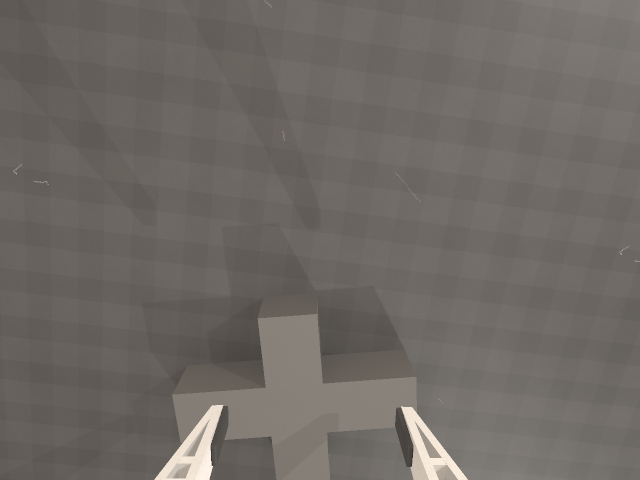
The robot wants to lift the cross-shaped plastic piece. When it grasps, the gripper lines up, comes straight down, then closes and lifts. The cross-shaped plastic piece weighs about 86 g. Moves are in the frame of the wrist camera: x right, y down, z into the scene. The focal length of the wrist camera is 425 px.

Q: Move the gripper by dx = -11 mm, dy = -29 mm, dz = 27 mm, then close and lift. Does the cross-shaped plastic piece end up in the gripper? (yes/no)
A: yes

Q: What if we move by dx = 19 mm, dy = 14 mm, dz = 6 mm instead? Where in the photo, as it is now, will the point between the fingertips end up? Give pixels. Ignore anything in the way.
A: (361, 446)

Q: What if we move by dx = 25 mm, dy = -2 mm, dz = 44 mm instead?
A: (367, 374)

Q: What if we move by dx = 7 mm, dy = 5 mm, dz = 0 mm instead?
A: (331, 429)

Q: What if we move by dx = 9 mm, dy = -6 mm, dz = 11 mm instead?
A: (334, 390)

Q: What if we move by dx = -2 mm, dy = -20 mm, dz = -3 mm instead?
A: (307, 364)

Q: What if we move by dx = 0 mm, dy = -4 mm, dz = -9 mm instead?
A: (311, 414)
